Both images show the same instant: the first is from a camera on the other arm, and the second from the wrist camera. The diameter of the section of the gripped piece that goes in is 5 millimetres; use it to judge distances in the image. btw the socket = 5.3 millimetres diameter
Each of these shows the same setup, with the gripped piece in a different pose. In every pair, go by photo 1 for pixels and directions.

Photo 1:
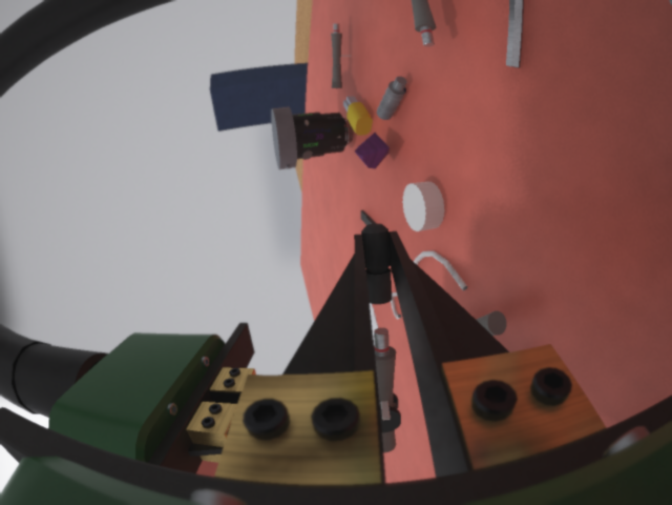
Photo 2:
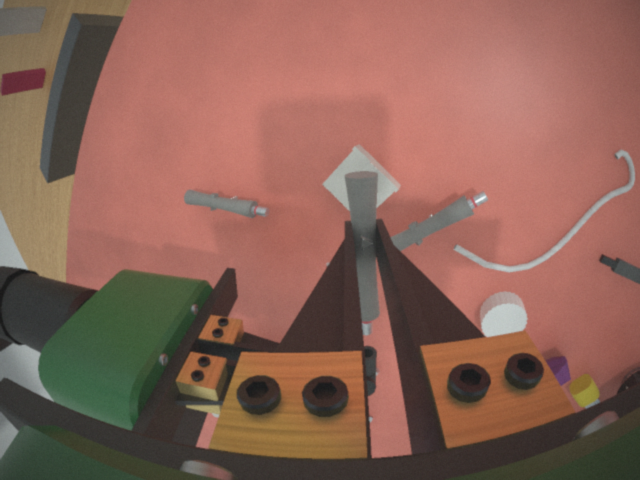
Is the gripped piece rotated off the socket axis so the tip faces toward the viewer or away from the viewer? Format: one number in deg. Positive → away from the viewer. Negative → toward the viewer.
0

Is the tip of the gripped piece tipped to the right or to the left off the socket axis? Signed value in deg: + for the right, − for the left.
0

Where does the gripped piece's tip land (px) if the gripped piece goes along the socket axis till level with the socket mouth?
(379, 299)

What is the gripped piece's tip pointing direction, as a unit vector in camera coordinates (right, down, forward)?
[-0.10, -0.96, -0.26]

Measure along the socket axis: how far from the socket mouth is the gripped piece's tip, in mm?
11.7 mm

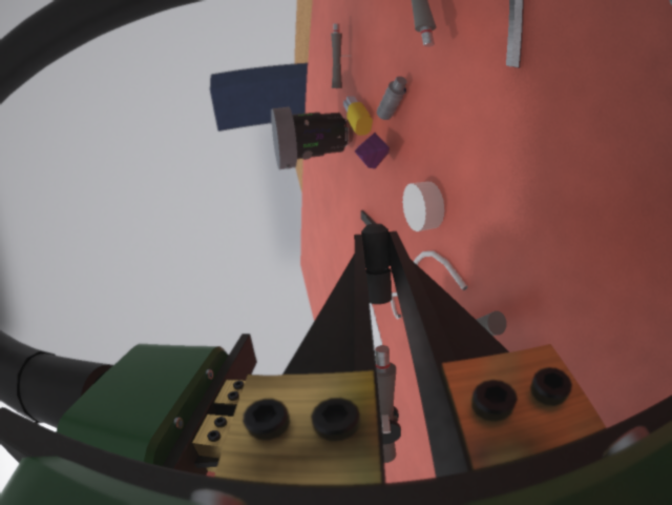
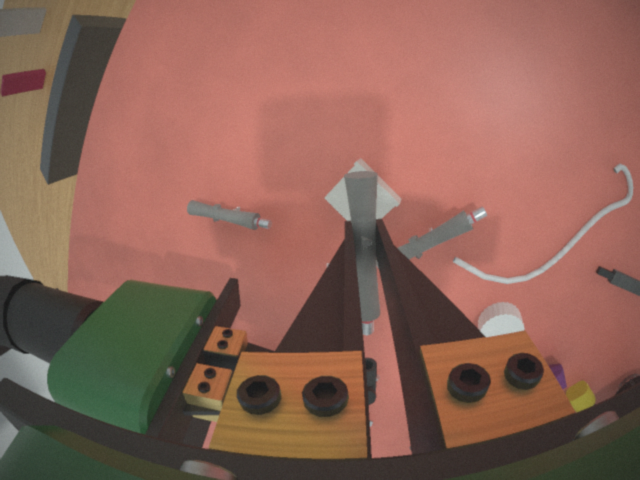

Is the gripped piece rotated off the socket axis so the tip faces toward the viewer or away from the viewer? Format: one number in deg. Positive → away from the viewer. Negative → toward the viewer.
0

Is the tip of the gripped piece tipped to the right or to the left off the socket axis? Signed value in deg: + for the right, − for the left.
0

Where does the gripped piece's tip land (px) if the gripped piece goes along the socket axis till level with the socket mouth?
(379, 299)

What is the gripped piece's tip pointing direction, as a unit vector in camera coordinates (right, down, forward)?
[-0.10, -0.96, -0.25]

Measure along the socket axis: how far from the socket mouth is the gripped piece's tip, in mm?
18.9 mm

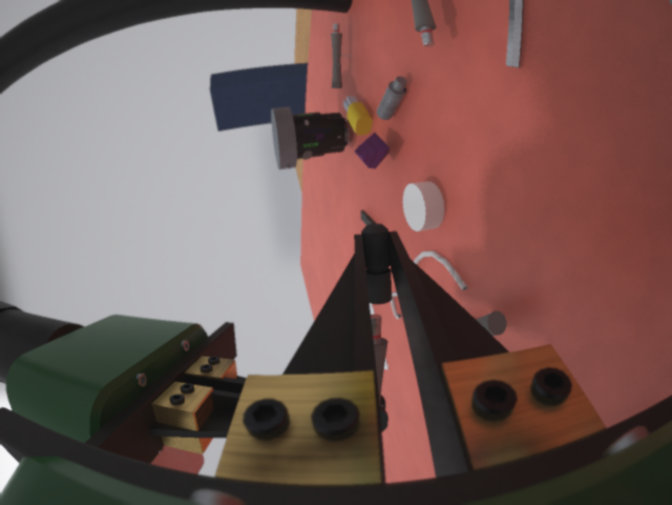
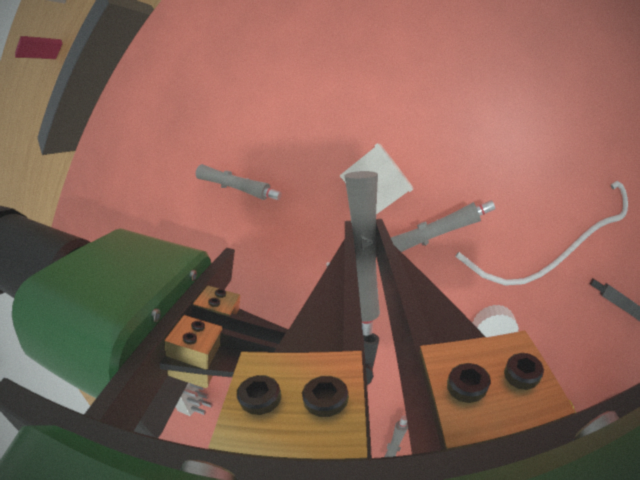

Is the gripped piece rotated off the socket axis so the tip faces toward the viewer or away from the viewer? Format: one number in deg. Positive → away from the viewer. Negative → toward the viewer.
9

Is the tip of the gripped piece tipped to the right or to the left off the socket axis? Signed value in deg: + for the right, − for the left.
5

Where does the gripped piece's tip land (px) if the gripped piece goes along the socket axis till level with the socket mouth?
(373, 302)

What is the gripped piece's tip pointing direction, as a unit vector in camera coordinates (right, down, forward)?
[0.00, -0.99, -0.11]

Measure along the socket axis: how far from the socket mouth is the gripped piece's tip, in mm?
4.9 mm

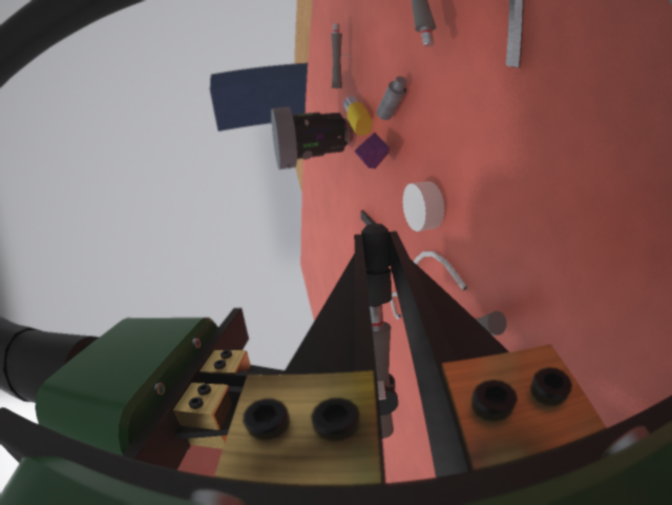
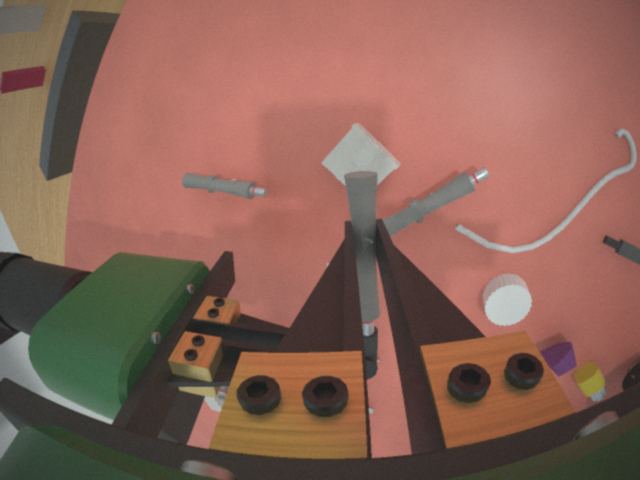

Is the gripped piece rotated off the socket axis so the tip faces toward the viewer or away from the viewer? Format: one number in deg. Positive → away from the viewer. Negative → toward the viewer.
0

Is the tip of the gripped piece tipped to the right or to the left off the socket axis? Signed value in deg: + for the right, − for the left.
-1

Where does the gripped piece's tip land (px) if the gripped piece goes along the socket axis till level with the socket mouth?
(374, 299)

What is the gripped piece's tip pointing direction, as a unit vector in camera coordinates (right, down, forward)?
[-0.11, -0.96, -0.25]

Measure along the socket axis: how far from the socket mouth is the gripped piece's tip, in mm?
1.4 mm

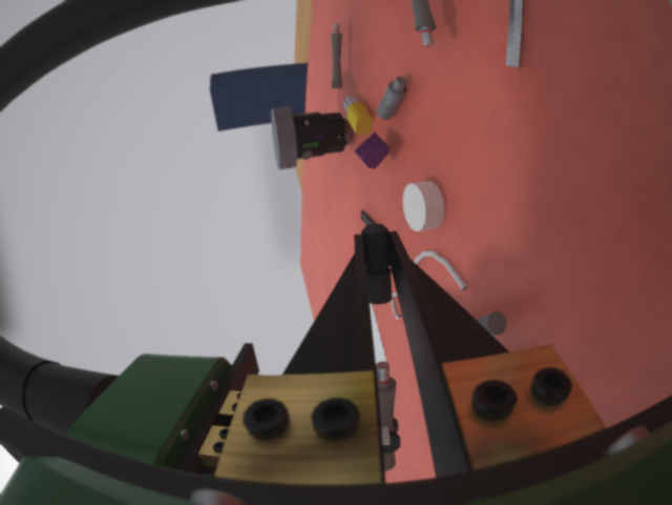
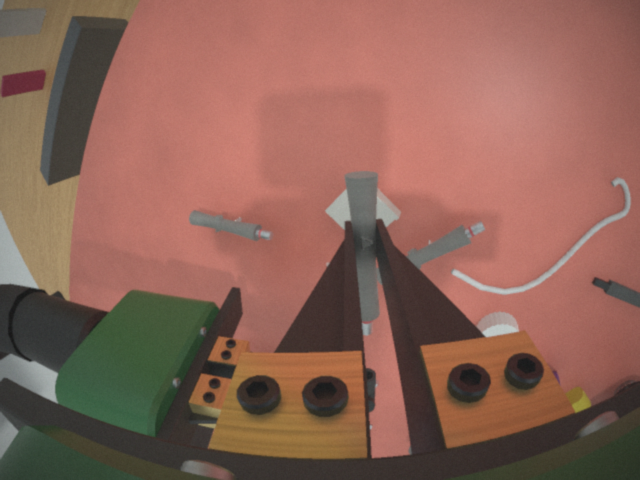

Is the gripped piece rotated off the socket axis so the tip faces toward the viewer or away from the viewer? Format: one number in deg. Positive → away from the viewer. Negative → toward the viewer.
0

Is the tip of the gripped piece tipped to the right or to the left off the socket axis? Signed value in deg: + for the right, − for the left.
0

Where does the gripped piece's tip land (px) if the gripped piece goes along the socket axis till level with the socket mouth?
(379, 299)

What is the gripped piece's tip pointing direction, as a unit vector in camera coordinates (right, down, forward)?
[-0.10, -0.96, -0.26]

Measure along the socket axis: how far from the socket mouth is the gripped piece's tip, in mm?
25.8 mm

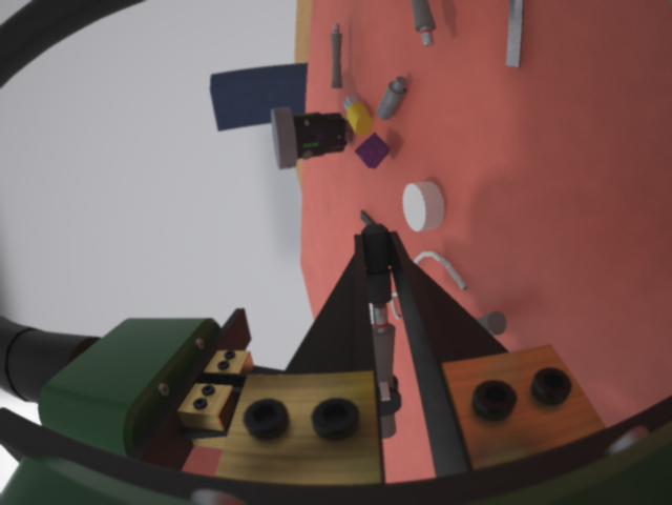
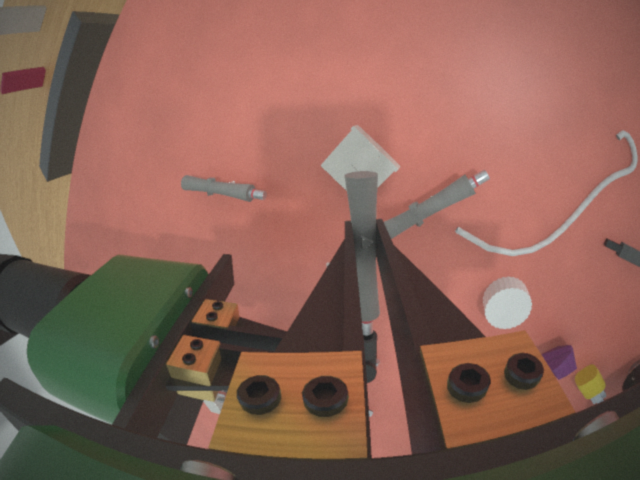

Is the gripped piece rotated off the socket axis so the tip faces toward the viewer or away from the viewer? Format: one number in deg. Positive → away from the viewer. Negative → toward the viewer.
0

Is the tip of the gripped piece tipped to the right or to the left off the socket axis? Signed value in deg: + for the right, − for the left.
0

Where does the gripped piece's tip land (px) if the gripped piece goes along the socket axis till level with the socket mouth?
(379, 299)

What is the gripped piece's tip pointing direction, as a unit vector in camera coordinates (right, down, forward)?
[-0.10, -0.96, -0.26]

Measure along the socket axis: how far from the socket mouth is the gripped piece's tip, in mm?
2.2 mm
